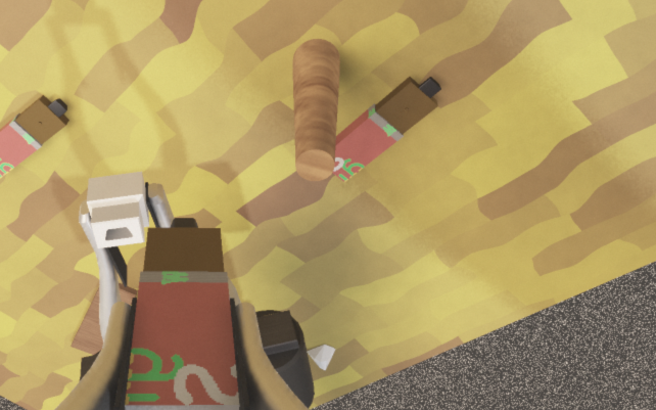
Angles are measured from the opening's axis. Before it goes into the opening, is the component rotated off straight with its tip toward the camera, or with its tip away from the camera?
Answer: It's rotated with its tip away from the camera.
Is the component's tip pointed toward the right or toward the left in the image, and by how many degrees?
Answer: Toward the right, 4°
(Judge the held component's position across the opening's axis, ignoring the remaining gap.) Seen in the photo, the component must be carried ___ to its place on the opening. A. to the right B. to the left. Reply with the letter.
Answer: B
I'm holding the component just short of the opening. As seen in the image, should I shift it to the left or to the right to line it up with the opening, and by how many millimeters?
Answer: To the left, 19.8 mm
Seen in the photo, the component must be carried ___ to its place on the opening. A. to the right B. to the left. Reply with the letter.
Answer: B
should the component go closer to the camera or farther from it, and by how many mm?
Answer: farther from the camera, 12.3 mm
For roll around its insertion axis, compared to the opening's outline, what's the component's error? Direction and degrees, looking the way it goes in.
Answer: Clockwise 8°
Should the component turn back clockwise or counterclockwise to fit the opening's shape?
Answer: counterclockwise
